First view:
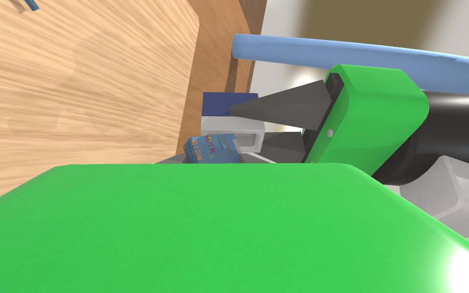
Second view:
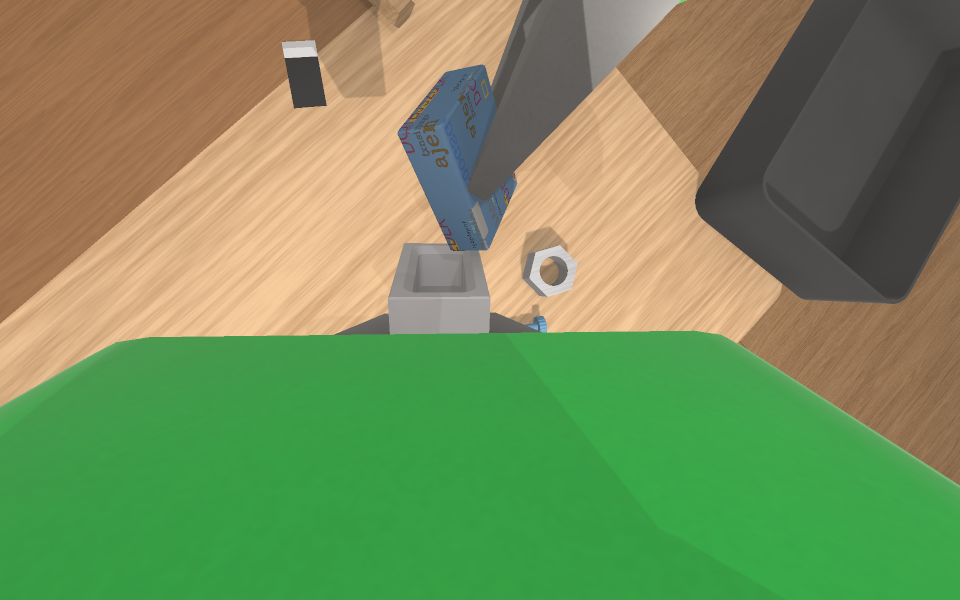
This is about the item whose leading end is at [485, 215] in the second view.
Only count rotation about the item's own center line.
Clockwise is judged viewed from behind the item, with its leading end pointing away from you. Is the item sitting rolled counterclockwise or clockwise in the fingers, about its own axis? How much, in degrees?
30° clockwise
